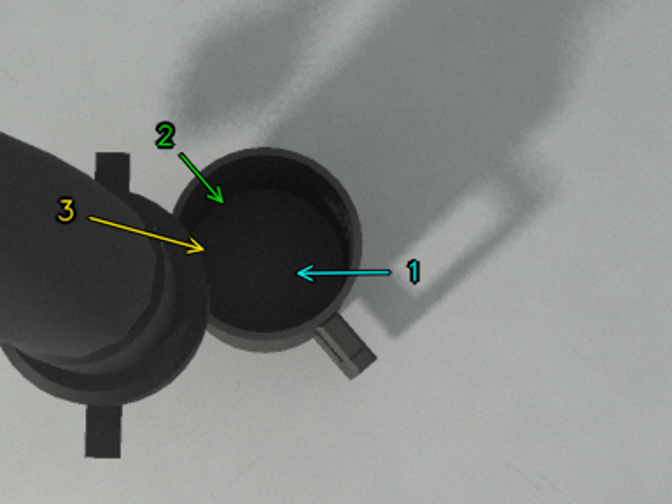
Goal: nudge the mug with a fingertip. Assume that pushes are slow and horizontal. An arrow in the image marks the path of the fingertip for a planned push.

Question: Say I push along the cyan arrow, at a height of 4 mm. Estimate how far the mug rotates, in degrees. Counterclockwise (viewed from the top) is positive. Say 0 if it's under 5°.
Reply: 0

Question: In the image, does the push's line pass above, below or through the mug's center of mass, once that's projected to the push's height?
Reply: Through it

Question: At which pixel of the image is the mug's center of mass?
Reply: (272, 267)

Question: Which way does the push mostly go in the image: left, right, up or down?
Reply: left
